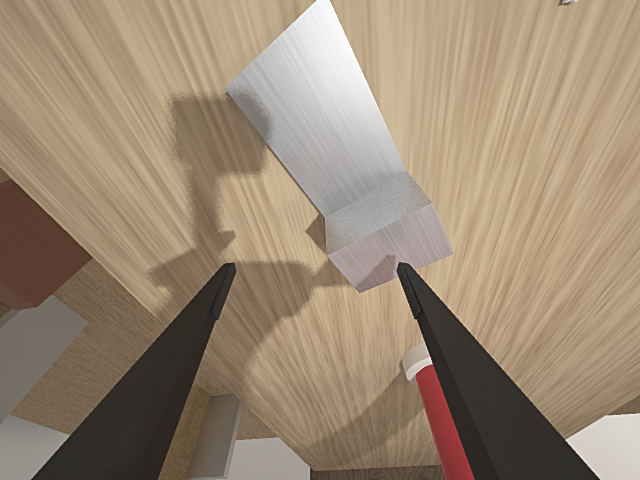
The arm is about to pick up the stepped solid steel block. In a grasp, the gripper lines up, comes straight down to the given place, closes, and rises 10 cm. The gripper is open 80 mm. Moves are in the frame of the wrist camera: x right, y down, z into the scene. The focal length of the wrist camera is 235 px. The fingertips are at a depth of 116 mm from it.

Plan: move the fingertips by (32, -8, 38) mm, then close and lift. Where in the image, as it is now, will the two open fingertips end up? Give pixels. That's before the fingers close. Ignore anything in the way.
(306, 247) and (427, 247)

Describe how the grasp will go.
It slips out as the fingers close.

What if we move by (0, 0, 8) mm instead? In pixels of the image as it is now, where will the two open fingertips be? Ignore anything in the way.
(241, 264) and (392, 264)

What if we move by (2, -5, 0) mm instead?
(239, 256) and (400, 256)

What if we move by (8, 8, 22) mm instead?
(263, 276) and (398, 276)

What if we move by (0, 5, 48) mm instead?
(260, 266) and (374, 265)

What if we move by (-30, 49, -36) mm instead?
(110, 422) and (345, 419)

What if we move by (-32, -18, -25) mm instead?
(128, 228) and (336, 228)

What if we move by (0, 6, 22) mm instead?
(249, 272) and (385, 272)

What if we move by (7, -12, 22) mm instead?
(260, 241) and (396, 241)
